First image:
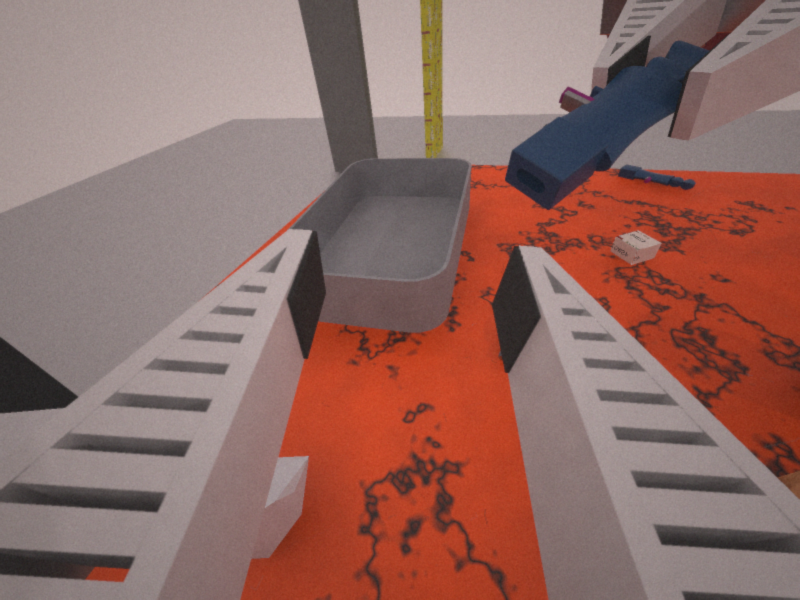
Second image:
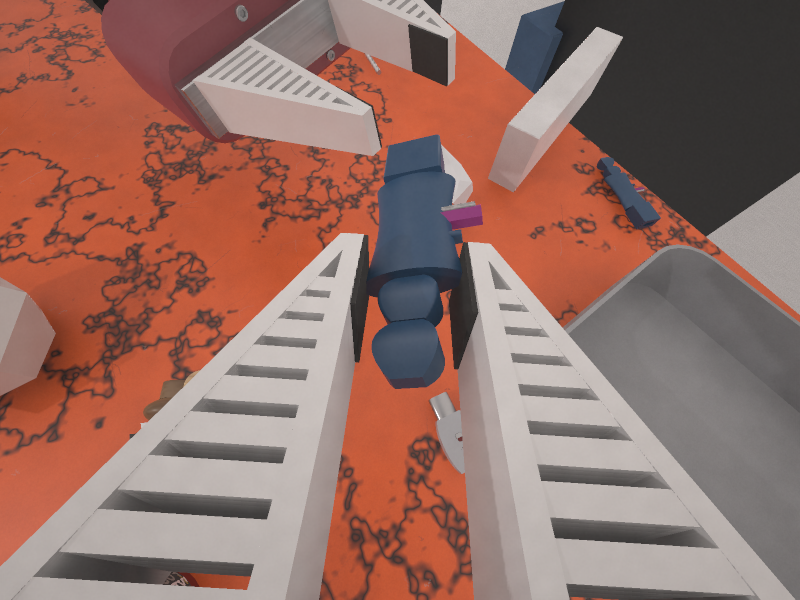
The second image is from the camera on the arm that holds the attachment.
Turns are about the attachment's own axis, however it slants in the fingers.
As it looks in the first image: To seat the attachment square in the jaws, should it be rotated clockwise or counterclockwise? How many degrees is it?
17° counterclockwise
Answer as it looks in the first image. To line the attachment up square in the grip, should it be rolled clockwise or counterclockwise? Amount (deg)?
17° counterclockwise
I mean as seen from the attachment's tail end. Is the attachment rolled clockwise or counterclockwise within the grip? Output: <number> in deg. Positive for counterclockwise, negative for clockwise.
17
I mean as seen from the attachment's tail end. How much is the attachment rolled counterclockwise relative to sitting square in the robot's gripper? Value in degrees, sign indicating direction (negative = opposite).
17
